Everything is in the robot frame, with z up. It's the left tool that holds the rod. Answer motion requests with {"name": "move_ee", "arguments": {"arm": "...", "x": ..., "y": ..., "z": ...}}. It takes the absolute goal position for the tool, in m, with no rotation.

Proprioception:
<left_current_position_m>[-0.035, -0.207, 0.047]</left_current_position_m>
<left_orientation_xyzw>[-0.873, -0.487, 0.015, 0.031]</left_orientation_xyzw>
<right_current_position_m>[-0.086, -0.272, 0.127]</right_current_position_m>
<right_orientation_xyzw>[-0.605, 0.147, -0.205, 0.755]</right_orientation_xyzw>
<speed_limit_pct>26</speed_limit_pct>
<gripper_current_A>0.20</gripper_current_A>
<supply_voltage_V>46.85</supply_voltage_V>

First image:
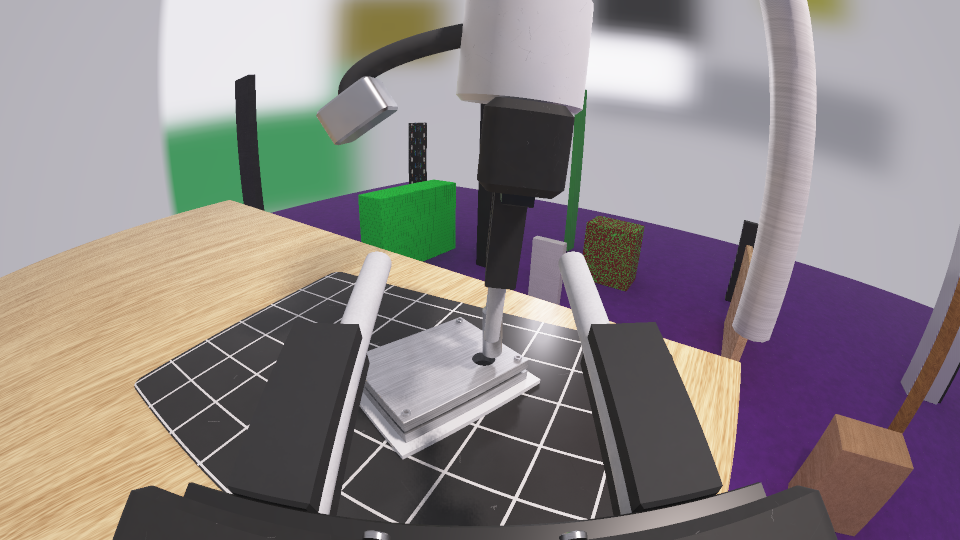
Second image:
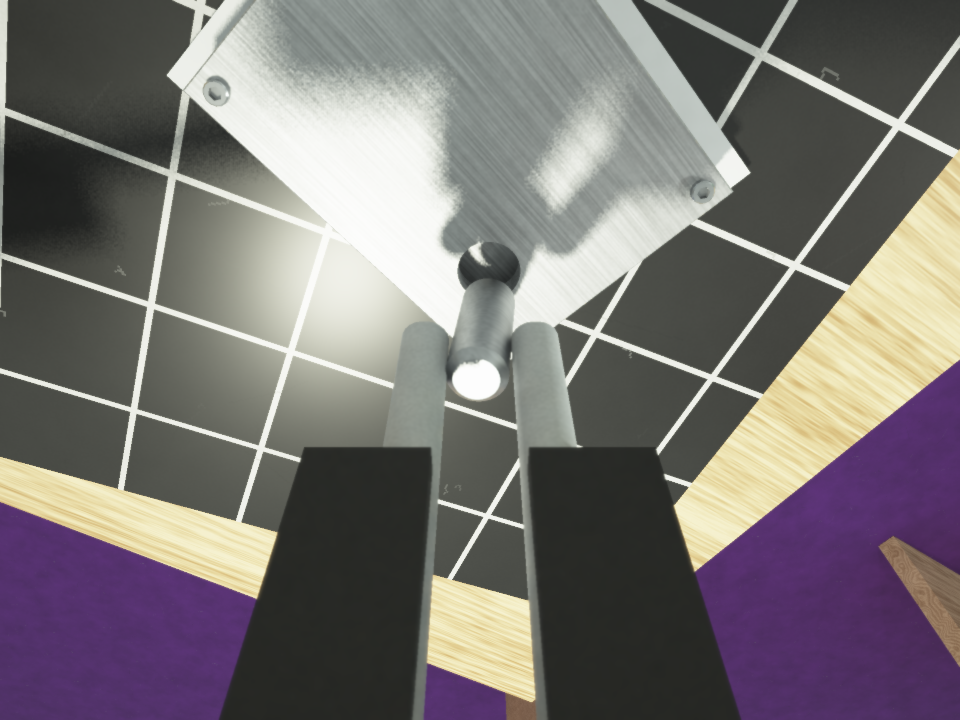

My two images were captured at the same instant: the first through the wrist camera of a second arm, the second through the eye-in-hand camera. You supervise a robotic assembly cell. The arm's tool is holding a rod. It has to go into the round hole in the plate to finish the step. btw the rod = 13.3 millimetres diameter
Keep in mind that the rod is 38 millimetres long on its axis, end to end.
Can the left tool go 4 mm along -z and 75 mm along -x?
{"name": "move_ee", "arguments": {"arm": "left", "x": -0.110, "y": -0.207, "z": 0.043}}
